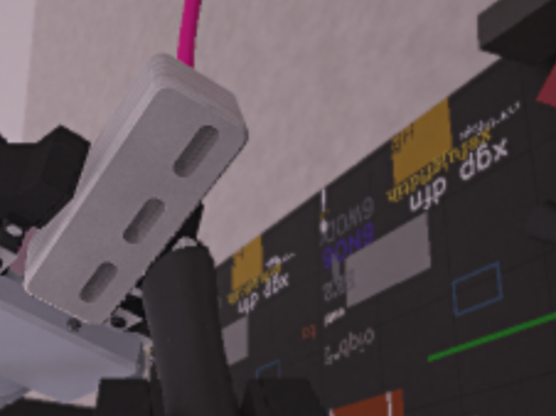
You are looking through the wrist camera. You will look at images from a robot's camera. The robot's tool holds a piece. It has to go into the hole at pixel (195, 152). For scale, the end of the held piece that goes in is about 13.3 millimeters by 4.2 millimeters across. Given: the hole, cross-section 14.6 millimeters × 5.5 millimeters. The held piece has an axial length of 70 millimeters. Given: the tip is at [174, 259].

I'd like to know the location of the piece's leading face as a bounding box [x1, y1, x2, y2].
[154, 237, 194, 280]
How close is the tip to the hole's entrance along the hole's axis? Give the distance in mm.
25.5 mm
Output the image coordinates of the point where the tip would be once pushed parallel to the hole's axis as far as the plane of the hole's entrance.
[165, 204]
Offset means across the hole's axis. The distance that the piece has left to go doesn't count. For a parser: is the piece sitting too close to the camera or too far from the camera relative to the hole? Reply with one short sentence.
It is too far from the camera.
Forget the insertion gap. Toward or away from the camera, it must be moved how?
Toward the camera
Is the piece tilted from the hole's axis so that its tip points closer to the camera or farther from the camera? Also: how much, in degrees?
0 degrees
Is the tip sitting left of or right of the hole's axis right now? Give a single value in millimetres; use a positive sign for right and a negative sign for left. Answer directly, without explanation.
-9.5
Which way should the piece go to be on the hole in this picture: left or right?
right
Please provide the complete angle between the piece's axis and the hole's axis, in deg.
0 degrees
